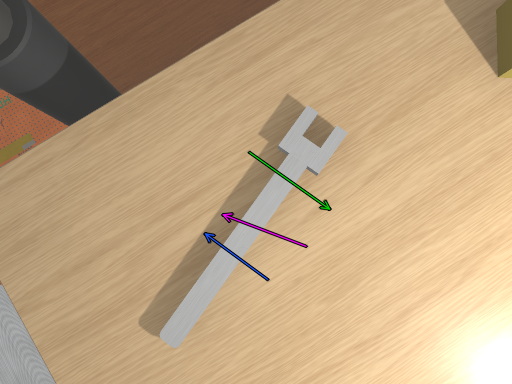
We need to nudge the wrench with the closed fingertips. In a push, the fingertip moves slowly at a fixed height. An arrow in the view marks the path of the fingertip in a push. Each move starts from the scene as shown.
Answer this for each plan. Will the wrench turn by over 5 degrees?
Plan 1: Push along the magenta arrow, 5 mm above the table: Yes
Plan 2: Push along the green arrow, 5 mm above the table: Yes
